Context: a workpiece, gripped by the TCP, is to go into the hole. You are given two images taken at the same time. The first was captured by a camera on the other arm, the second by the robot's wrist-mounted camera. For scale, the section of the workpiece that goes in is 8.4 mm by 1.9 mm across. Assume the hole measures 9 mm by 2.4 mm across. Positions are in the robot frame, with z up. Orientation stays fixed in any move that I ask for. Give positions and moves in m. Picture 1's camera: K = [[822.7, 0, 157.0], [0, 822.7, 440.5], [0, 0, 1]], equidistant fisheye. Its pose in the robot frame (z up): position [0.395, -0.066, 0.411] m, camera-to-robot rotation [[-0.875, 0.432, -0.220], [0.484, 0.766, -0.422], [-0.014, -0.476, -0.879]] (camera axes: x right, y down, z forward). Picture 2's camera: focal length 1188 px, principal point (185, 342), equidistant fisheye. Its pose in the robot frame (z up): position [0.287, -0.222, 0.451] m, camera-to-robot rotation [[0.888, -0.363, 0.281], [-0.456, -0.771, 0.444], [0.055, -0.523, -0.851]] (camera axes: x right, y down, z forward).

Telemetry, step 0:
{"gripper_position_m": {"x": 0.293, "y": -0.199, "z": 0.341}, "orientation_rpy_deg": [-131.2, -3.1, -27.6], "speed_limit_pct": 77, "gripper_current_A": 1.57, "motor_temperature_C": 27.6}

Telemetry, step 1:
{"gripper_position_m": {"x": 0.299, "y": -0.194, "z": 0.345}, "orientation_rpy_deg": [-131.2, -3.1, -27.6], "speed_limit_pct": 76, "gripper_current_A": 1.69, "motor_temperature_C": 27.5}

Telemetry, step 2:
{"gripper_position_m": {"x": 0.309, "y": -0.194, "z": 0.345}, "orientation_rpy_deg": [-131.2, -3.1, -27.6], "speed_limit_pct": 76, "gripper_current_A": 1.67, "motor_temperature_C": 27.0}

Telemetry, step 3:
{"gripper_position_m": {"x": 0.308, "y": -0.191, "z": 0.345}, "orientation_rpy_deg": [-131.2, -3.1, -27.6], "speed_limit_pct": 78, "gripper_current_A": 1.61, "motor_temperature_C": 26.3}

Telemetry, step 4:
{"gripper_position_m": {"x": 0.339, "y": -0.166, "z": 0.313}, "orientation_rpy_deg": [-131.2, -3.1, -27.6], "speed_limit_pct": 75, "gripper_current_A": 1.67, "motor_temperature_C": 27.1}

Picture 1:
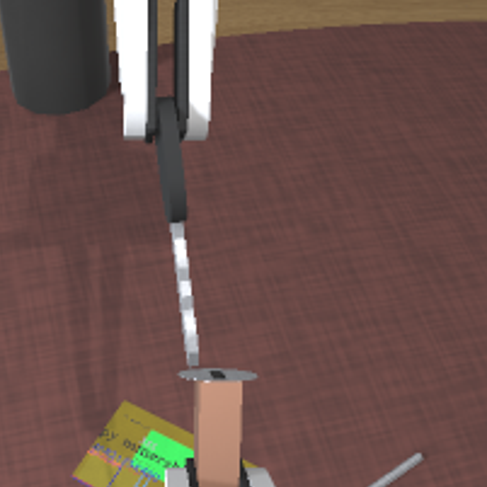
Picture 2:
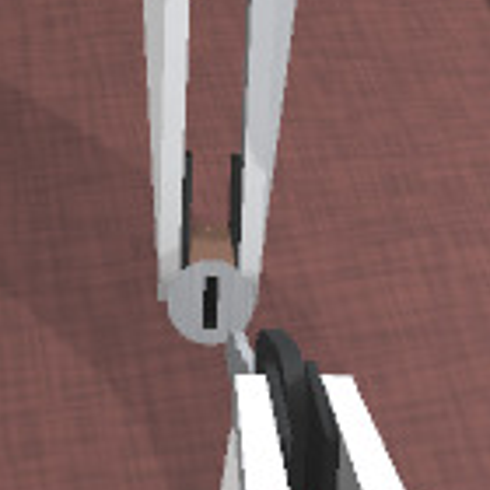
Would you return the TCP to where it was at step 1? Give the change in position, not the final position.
{"x": -0.040, "y": -0.028, "z": 0.032}
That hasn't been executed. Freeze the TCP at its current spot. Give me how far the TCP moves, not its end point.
{"x": 0.000, "y": 0.000, "z": 0.000}
